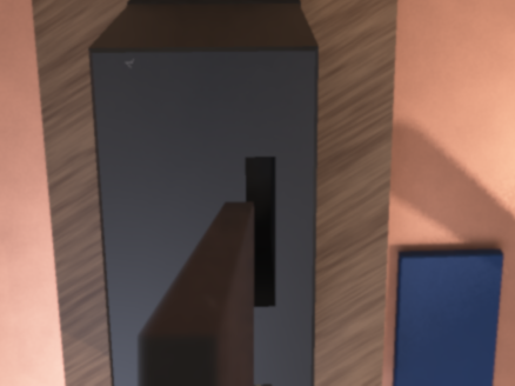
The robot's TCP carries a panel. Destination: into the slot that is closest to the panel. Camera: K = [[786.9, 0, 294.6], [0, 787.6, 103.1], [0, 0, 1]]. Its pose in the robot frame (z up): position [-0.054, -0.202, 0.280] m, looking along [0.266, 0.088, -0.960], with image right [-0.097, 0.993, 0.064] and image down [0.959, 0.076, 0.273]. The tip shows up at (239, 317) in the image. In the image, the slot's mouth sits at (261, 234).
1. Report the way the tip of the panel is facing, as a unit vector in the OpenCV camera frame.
[-0.03, 0.03, 1.00]
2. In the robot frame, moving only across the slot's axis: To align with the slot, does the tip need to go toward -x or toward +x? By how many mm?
13.1 mm +x
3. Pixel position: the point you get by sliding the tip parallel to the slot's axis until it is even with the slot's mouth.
(240, 177)
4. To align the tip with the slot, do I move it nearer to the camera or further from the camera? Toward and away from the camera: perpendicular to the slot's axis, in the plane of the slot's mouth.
further
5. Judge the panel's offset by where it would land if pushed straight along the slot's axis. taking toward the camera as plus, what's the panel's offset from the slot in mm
+13.6 mm
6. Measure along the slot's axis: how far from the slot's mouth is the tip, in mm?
57.0 mm
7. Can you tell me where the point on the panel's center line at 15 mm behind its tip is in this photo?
(234, 345)
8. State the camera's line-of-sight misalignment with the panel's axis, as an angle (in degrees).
14
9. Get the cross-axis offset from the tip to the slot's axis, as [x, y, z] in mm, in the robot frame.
[13.1, 5.6, 0.0]
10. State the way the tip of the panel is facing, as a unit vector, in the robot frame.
[0.30, 0.06, -0.95]
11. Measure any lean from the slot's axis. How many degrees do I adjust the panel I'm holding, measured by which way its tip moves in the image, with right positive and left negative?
-2°
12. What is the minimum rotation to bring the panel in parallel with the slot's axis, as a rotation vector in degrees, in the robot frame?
[-4, 17, 0]
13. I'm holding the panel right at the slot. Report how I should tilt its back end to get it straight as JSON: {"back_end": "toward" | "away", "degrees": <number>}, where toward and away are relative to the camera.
{"back_end": "away", "degrees": 18}
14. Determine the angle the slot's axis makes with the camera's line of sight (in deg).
25
